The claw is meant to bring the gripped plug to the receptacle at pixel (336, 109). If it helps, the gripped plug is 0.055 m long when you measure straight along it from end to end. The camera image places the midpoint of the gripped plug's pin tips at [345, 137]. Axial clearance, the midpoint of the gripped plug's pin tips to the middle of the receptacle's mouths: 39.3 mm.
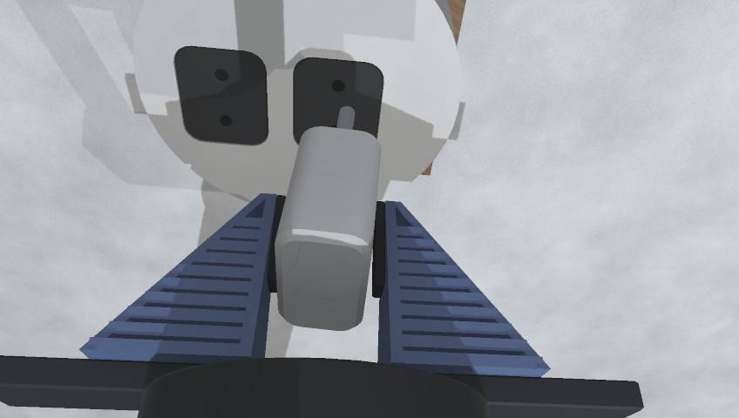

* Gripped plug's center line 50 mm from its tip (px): [323, 270]
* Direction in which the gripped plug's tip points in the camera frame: [0.07, -0.71, 0.70]
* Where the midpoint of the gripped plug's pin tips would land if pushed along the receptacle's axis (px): [351, 72]
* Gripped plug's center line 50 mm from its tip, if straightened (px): [333, 262]
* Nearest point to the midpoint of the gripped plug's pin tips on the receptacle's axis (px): [328, 177]
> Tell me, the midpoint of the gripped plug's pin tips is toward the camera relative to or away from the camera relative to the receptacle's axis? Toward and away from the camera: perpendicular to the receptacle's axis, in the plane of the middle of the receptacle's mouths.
Toward
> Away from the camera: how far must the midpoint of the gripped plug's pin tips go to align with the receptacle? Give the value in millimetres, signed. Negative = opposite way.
+16
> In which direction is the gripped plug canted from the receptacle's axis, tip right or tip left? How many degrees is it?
Right, 2 degrees
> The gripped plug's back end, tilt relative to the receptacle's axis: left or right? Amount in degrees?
Left, 2 degrees
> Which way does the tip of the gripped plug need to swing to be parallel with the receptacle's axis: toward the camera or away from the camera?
Away
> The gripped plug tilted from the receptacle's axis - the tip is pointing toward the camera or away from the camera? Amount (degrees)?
Toward, 4 degrees
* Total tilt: 4 degrees
